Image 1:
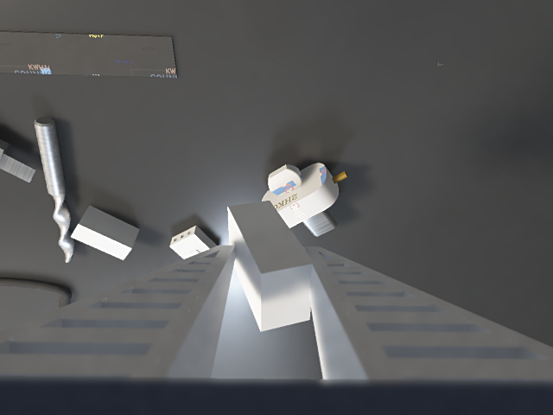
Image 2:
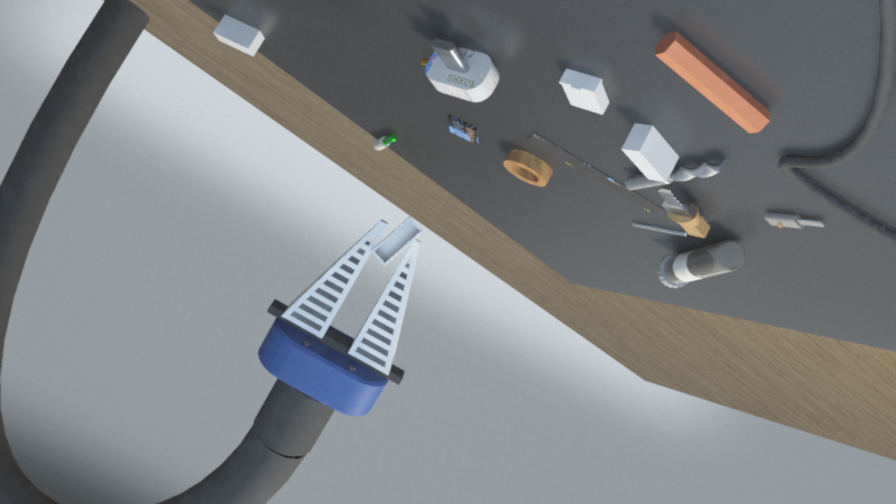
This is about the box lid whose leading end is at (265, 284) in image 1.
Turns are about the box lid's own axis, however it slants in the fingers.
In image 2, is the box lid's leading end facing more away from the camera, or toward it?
toward
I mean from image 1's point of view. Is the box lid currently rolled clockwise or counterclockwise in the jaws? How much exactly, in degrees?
18.7° counterclockwise
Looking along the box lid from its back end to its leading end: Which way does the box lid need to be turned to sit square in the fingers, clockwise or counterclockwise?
clockwise
